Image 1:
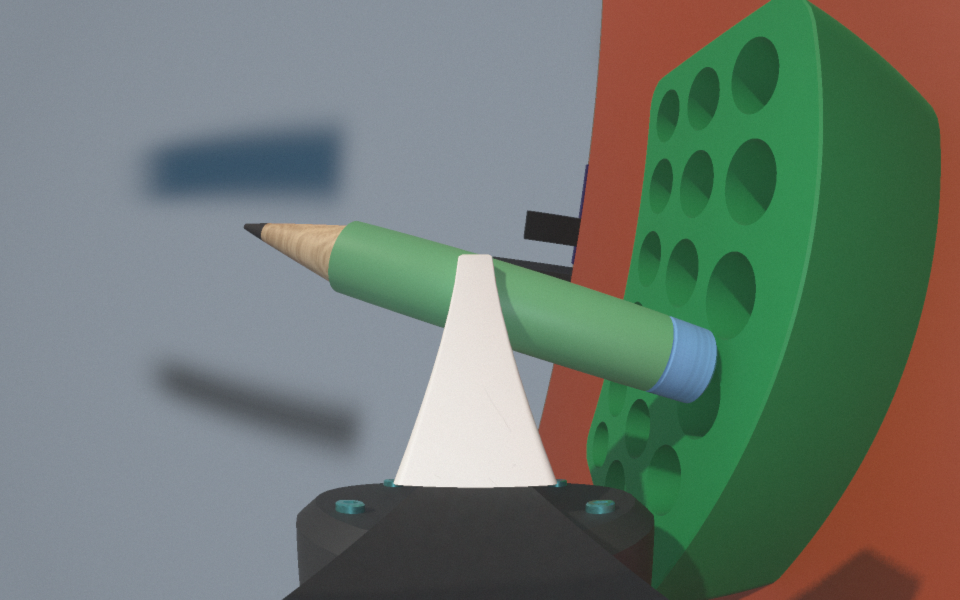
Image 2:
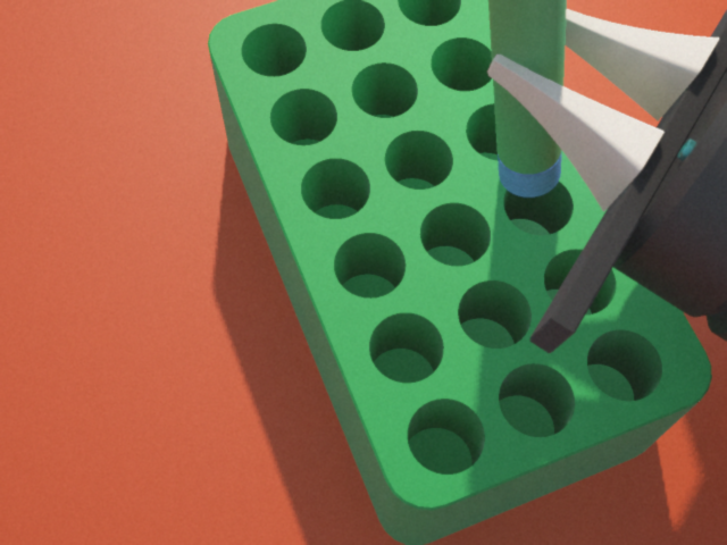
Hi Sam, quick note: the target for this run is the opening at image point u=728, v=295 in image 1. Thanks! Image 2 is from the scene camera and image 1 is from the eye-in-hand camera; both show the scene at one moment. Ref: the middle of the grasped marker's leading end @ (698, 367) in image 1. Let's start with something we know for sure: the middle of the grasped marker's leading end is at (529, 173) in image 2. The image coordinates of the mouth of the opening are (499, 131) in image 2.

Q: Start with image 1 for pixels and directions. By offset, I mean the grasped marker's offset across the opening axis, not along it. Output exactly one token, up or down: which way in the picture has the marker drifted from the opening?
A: down
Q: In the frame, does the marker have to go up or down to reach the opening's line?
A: It has to go up in the frame.
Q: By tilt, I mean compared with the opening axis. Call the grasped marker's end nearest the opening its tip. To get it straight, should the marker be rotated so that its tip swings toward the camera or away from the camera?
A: Away from the camera
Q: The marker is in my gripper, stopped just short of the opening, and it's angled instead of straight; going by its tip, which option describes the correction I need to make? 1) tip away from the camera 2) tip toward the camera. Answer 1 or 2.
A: 1
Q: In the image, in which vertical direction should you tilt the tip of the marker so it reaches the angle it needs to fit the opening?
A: Up
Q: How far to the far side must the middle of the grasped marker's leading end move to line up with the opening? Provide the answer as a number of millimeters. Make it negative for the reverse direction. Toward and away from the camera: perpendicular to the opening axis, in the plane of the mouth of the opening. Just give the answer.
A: -4.0
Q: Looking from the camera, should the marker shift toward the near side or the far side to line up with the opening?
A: Near side
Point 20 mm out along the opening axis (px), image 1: (656, 282)
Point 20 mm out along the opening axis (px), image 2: (509, 94)
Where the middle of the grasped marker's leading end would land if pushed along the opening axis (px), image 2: (527, 179)
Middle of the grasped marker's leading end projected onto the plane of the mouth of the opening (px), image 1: (709, 368)
